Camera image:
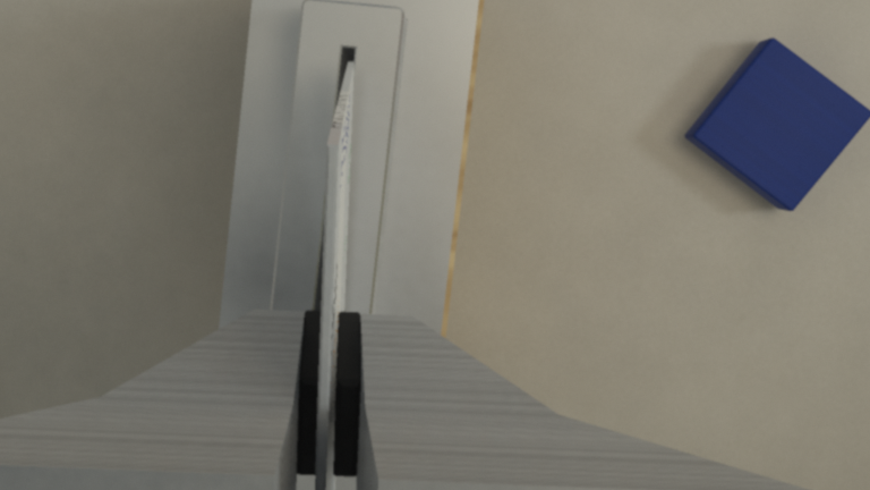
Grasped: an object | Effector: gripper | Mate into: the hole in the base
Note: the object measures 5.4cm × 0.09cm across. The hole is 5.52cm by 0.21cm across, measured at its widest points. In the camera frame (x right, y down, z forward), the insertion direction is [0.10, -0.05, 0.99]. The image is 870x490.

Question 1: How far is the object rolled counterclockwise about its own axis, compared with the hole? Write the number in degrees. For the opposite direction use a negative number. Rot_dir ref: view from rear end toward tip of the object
4
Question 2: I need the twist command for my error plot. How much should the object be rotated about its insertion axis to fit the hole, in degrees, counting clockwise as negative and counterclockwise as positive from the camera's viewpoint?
-4°
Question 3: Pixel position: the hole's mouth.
(329, 223)
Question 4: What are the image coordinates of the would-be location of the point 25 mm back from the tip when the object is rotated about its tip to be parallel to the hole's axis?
(327, 254)
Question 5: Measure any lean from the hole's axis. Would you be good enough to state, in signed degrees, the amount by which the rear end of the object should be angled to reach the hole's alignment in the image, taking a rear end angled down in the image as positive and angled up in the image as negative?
-8°
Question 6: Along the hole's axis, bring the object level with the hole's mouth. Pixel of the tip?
(346, 236)
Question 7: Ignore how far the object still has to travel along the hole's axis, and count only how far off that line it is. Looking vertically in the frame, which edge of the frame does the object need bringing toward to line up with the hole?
The top edge
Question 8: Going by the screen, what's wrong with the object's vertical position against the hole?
It's low
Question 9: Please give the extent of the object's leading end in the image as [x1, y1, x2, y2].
[335, 71, 353, 397]
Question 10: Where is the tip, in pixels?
(344, 238)
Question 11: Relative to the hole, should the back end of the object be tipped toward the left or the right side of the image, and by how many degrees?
Toward the left side, 4 degrees
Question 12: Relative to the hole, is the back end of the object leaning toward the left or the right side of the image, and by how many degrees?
Toward the right side, 4 degrees
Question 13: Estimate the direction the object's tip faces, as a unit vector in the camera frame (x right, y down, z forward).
[0.04, -0.19, 0.98]
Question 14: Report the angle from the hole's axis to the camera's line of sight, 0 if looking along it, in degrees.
7
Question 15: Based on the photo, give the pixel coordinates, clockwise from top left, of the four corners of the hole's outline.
(341, 48), (355, 49), (318, 395), (304, 394)
